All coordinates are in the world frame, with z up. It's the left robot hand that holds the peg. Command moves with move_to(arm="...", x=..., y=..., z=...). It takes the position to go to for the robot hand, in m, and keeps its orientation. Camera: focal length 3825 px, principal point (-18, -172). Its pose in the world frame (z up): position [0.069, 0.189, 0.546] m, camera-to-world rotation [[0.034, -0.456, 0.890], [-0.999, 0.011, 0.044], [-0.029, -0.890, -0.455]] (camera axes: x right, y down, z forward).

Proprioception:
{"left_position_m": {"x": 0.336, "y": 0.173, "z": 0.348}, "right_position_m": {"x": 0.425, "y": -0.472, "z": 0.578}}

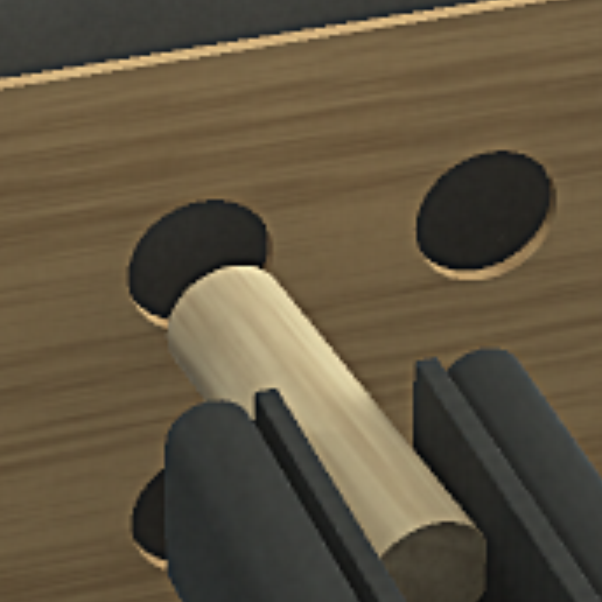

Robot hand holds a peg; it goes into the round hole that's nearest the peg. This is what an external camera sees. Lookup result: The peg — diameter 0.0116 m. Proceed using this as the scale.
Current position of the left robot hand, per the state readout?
{"x": 0.336, "y": 0.173, "z": 0.348}

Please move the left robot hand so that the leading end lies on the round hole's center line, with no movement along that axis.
move_to(arm="left", x=0.336, y=0.173, z=0.348)
